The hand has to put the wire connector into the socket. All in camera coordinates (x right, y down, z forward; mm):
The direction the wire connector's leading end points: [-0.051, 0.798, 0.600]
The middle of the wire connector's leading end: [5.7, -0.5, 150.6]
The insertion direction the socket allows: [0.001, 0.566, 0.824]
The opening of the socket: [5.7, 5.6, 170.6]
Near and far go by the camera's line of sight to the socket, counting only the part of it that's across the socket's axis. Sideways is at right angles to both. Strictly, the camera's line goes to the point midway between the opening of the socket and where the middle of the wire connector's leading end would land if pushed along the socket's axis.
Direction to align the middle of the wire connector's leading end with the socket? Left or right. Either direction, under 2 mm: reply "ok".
ok
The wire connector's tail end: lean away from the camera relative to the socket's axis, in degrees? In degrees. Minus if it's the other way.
+19
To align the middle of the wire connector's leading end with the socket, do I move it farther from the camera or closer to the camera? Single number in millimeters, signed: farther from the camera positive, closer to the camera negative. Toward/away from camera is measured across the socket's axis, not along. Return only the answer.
+6
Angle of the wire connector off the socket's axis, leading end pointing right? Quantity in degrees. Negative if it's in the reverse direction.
-2
